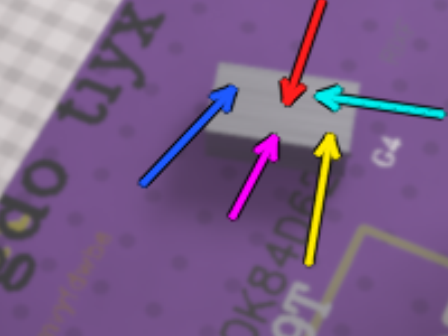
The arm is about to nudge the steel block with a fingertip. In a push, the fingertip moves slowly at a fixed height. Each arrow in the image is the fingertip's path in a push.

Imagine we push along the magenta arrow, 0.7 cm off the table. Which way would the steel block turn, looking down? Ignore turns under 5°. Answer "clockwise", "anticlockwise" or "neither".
neither
